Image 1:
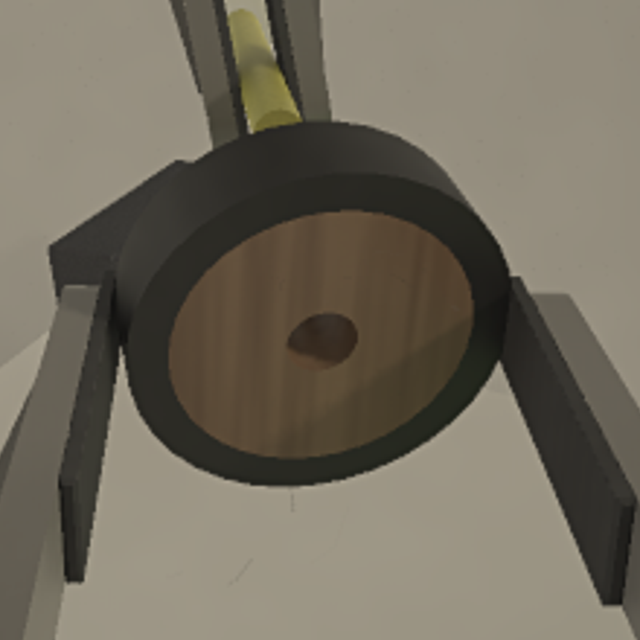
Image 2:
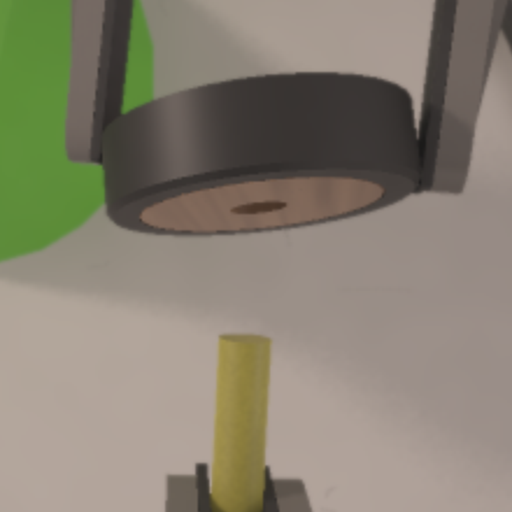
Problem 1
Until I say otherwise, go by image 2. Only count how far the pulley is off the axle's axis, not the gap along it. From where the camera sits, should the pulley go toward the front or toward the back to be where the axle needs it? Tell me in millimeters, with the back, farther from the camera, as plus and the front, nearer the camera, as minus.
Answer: -11.1 mm
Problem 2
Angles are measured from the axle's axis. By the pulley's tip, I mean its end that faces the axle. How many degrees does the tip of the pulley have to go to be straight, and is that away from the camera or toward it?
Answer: 13°, away from the camera
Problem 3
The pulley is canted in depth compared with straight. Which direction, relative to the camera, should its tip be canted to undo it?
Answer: Away from the camera
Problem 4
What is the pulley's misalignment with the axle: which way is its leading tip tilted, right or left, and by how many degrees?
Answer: Right, 8 degrees
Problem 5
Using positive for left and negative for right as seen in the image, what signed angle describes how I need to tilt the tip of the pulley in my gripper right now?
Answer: 8°
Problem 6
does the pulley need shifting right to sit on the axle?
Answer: no
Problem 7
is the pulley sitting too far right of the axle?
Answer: yes
